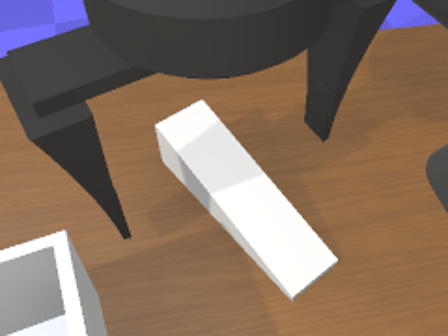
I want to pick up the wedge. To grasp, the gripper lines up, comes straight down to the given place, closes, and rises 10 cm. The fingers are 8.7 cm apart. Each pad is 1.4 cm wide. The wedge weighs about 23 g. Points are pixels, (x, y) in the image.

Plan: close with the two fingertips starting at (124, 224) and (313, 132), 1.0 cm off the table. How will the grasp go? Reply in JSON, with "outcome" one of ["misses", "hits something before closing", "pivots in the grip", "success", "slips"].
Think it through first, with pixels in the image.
Way in: clear.
The fingers overlap it by 0.8 cm from their tips.
Width at the pads: 2.4 cm
Once gripped, the pads press on it about 5° from head-on.
Weight: about 23 g
Center of mass: (226, 180), 0.2 cm horizontally from the middle of where it's gripped
The pads can hold that.
Answer: {"outcome": "success"}
